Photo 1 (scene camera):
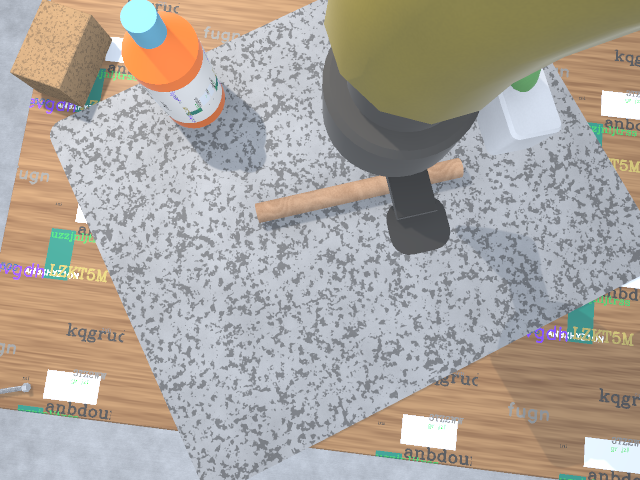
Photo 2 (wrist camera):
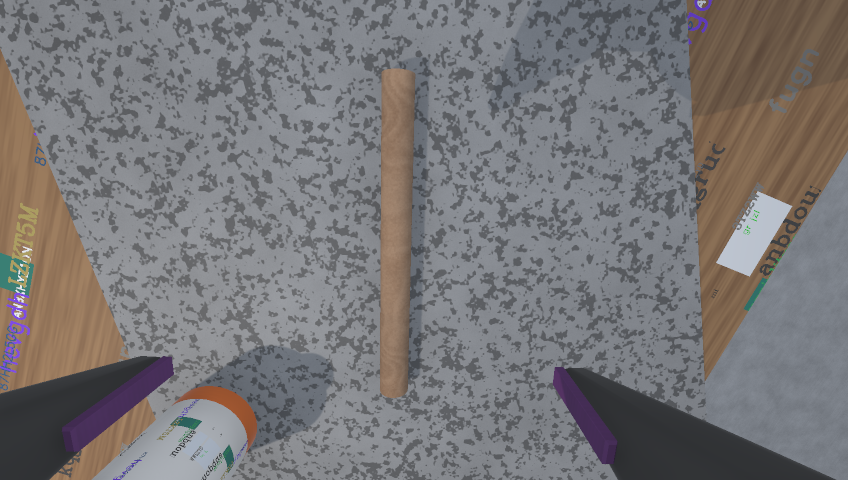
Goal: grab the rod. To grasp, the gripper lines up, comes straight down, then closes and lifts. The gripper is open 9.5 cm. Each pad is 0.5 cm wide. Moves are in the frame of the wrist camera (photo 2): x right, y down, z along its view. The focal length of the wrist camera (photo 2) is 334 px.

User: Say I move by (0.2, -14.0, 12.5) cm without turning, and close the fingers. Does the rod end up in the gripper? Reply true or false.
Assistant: false

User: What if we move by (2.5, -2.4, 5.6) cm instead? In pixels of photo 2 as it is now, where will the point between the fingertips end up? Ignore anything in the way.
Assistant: (448, 261)

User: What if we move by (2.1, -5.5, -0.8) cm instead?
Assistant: (452, 139)

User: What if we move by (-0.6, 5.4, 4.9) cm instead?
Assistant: (372, 456)

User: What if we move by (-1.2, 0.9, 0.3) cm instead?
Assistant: (321, 401)

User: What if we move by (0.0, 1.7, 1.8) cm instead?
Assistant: (375, 402)

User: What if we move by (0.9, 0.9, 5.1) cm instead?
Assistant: (409, 343)

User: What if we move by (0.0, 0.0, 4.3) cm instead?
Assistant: (384, 326)

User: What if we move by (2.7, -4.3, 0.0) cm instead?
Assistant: (474, 198)
